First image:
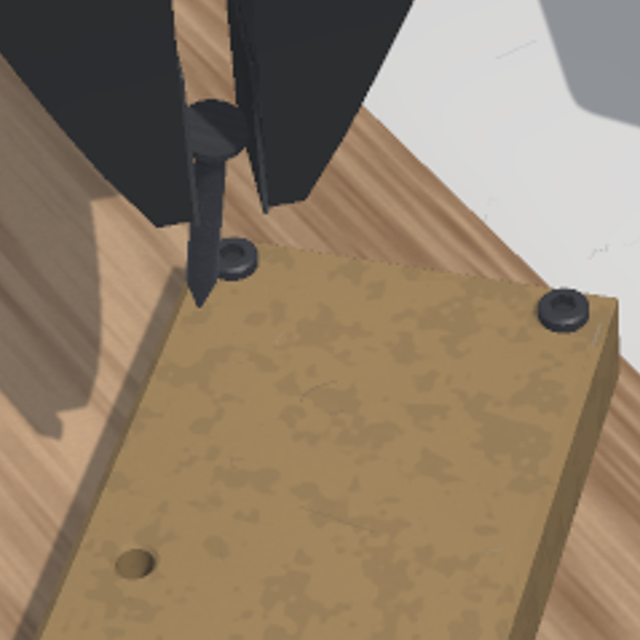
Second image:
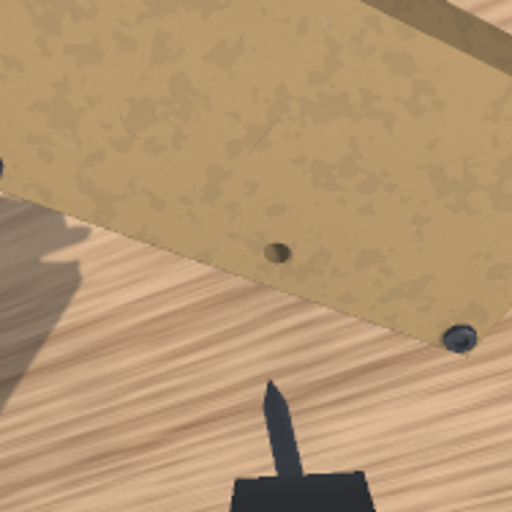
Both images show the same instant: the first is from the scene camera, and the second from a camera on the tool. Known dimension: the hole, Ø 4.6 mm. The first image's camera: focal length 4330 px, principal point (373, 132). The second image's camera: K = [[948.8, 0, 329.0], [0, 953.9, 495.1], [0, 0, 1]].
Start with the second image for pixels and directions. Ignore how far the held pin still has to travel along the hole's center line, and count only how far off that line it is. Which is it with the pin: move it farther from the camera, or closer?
Move it farther from the camera, 11.0 mm.
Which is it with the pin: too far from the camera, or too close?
Too close to the camera, 11.0 mm.
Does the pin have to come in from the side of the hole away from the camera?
No
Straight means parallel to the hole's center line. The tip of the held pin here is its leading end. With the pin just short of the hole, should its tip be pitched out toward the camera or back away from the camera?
Out toward the camera
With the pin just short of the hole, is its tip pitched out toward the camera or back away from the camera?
Back away from the camera
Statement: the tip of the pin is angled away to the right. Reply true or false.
false
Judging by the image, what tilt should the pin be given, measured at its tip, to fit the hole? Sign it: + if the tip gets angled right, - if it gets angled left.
9.0°
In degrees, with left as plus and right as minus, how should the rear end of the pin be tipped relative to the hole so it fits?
+9.0°
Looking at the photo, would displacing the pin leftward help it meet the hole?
No
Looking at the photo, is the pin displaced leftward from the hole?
Yes
